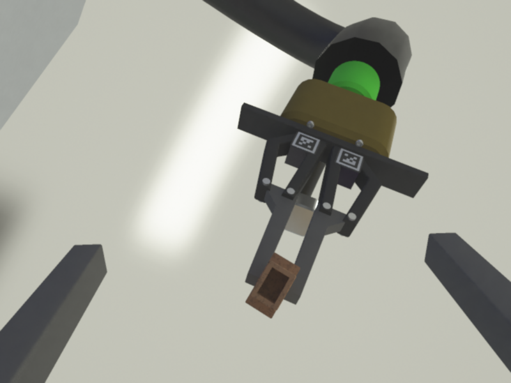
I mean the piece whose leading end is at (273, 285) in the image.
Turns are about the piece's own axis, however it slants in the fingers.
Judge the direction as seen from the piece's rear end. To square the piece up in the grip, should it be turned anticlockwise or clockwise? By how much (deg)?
8° clockwise
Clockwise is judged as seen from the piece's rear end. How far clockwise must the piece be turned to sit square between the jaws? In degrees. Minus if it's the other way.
+8
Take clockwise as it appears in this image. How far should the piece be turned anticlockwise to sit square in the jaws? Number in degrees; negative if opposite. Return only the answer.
+8
